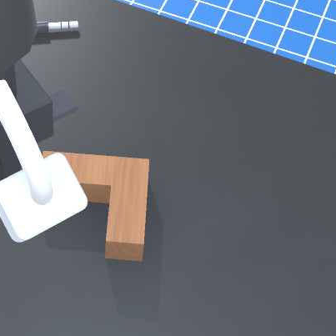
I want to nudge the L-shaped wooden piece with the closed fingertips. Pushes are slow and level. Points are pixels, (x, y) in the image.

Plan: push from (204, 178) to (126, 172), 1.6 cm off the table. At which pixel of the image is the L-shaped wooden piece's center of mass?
(106, 194)

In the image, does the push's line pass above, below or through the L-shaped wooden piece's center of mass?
Above it

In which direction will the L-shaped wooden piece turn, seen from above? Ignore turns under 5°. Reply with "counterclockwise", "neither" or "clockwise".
counterclockwise
